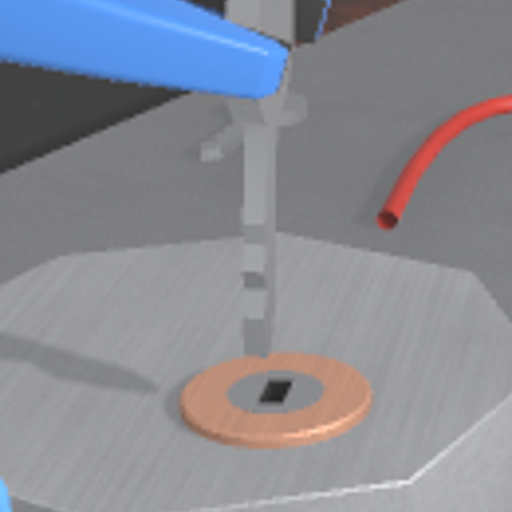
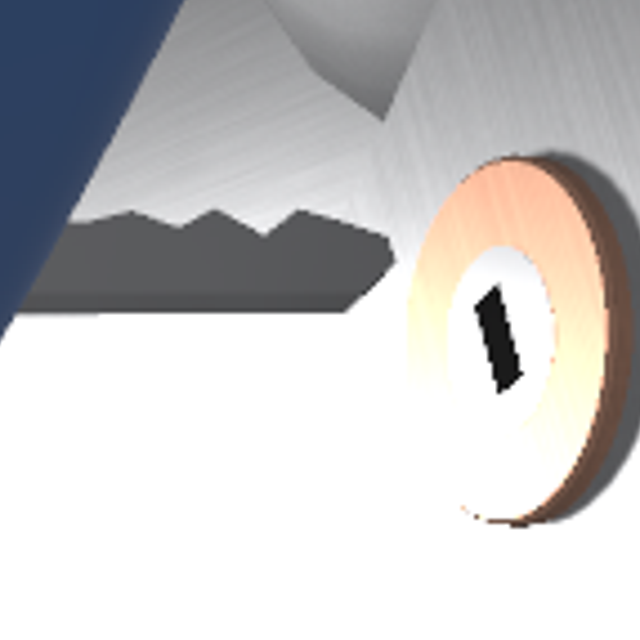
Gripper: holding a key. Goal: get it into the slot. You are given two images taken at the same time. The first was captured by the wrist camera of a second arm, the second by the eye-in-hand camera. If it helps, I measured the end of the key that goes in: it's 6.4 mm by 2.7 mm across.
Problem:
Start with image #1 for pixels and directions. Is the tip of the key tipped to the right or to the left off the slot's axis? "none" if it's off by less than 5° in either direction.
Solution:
none
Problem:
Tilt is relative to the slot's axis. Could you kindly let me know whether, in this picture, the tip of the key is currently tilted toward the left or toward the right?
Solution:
The tip is tilted toward the left.
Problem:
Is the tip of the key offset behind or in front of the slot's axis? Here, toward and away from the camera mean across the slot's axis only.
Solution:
In front
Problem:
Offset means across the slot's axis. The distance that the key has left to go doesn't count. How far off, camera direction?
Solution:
4.9 mm too close to the camera.
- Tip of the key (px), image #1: (257, 354)
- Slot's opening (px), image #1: (275, 391)
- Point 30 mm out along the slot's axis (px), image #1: (262, 166)
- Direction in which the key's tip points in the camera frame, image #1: [-0.05, 0.92, 0.38]
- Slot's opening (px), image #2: (498, 339)
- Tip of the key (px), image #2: (383, 259)
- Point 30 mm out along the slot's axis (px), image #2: (81, 317)
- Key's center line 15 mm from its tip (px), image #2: (173, 259)
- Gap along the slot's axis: 7.7 mm
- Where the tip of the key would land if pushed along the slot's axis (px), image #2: (485, 266)
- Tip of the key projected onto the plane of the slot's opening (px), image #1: (261, 410)
